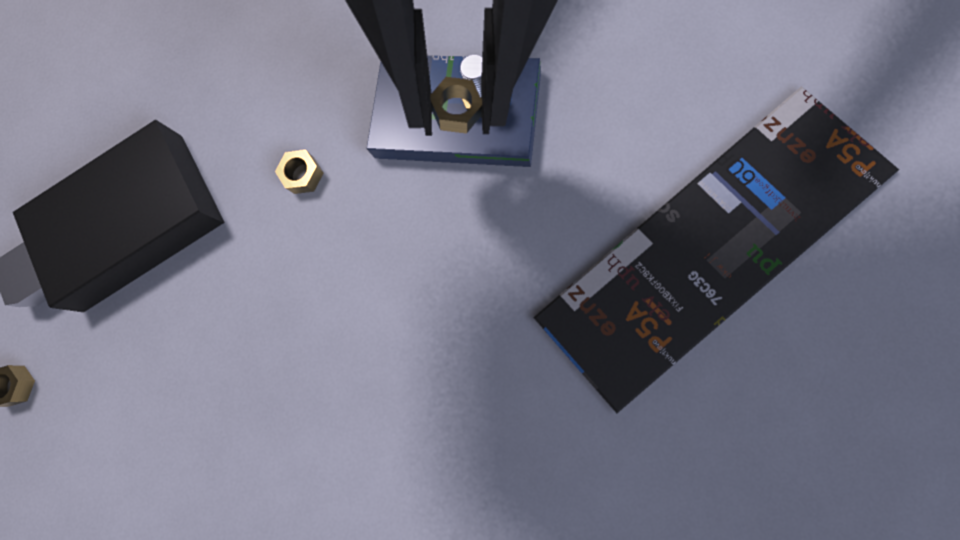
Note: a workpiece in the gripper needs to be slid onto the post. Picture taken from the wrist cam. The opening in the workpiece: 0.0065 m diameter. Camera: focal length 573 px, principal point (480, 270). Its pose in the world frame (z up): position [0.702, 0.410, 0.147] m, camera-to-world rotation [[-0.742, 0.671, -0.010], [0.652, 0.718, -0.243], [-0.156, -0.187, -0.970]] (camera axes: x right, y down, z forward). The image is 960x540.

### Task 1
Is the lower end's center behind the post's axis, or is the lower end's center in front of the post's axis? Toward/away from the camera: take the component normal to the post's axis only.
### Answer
in front
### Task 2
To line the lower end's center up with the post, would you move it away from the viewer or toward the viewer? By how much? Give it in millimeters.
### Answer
away, 9.9 mm
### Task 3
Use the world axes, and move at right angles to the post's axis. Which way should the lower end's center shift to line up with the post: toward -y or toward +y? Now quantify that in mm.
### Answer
-y, 6.6 mm
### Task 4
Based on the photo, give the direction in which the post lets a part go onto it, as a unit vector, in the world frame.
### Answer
[0.00, 0.00, -1.00]
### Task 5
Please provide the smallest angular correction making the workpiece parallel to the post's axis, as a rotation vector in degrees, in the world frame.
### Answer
[6, 9, 0]
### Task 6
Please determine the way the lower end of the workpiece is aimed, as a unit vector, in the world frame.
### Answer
[0.15, -0.10, -0.98]
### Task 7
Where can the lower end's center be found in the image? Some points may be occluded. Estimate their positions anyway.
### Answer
(456, 111)
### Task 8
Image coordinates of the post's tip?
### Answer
(473, 66)
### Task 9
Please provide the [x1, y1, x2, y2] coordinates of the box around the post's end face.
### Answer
[460, 54, 486, 78]
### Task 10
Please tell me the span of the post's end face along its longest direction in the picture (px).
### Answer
27 px
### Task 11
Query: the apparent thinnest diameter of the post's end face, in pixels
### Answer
24 px
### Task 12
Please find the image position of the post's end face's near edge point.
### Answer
(477, 77)
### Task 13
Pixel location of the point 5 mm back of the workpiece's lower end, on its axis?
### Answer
(456, 99)
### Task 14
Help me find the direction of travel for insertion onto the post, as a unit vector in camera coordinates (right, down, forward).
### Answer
[0.16, 0.19, 0.97]
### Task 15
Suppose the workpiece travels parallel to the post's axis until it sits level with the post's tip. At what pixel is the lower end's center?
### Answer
(458, 116)
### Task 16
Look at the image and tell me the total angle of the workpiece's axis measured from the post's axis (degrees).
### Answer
10.5°
